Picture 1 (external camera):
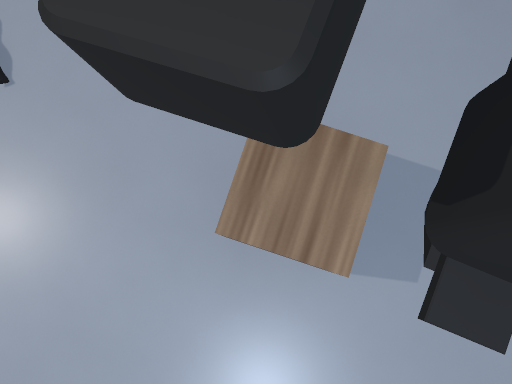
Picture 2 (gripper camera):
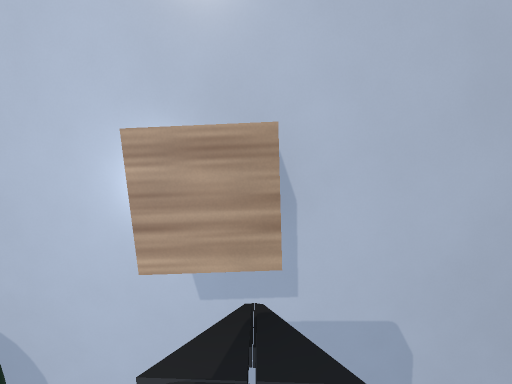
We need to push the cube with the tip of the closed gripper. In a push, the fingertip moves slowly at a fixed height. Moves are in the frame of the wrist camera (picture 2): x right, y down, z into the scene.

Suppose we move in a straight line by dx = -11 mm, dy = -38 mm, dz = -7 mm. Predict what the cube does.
It slides along with almost no turn.

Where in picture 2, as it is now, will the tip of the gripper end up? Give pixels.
(228, 227)

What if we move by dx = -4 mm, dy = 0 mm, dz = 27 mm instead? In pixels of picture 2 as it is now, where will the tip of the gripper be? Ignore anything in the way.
(246, 290)

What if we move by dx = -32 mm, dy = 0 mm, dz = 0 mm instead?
(181, 311)

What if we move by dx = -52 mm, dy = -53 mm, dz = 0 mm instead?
(137, 193)
